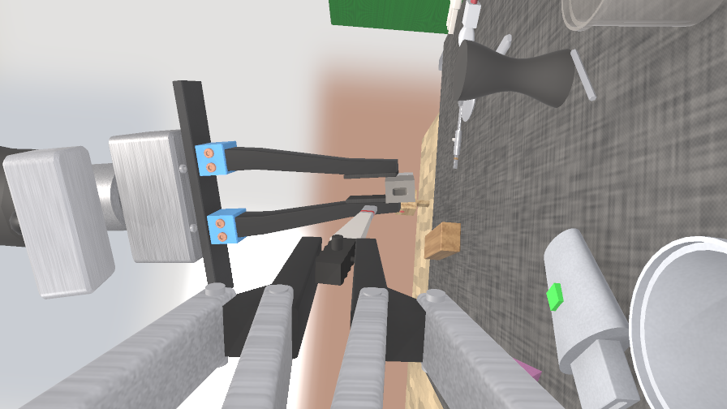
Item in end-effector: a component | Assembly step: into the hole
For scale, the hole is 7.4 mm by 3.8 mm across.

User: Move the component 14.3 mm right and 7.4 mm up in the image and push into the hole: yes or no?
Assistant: No. Swing the component's back end 7° right, pivoting on its tip. Twist it 5° counterclockwise, as seen from its back end. Then make that move, and push it straight in.

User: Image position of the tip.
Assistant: x=370, y=208

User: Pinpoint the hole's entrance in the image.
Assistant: x=400, y=191

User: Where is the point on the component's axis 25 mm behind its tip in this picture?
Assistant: x=361, y=222

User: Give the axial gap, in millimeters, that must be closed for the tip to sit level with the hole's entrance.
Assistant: Unclear from nearly end-on: roughly 0 to 21 mm. A look from the side would help.

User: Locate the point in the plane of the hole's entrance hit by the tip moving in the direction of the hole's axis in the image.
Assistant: x=371, y=205

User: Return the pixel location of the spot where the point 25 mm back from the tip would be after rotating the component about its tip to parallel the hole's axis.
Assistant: x=367, y=222

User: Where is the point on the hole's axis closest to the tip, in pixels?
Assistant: x=400, y=194
